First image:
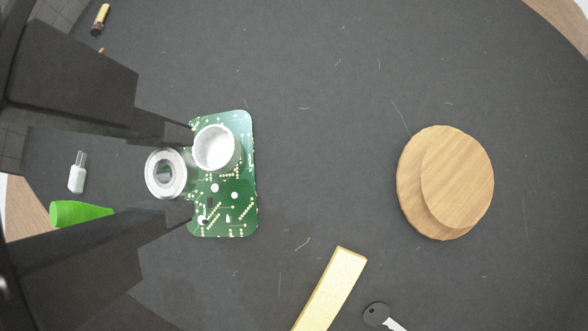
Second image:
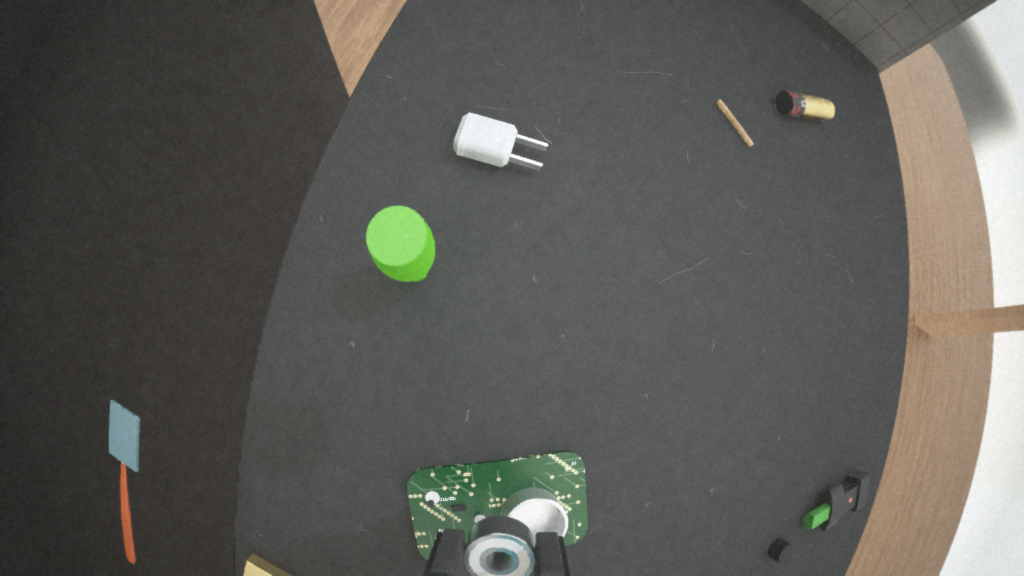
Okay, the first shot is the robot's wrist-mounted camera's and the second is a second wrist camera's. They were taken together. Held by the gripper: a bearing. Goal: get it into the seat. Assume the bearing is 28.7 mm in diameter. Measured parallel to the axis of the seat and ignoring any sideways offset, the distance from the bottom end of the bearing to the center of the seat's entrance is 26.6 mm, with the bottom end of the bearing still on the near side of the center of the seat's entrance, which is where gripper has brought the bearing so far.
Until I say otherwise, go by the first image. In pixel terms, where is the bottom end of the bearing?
[177, 172]
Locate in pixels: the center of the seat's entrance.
[211, 147]
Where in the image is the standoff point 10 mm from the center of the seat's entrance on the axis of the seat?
[205, 143]
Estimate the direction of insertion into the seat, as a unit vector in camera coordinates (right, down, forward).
[0.10, 0.15, 0.98]
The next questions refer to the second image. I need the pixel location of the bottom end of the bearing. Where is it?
[500, 542]
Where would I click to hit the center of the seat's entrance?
[536, 527]
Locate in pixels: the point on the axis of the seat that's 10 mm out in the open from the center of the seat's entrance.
[540, 536]
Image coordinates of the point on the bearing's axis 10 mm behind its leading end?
[499, 555]
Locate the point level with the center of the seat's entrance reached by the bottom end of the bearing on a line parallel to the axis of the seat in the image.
[494, 516]
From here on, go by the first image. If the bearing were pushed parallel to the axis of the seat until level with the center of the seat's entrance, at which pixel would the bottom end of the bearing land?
[199, 177]
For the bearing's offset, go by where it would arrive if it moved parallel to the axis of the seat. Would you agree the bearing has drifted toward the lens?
No
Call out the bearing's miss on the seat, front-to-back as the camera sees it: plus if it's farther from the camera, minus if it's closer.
+1.6 mm
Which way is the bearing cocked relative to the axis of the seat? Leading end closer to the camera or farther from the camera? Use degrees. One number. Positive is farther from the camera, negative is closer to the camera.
8
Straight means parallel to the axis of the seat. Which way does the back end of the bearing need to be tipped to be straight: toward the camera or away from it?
The back end needs to be tipped away from the camera.
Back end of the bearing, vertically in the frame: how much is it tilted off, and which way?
7°, down
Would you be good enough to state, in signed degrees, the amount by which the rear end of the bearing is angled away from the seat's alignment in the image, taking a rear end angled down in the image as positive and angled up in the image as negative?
+7°
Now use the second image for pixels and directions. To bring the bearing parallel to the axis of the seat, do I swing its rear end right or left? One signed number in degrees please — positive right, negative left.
10
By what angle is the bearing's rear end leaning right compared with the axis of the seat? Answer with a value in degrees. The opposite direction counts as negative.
-10
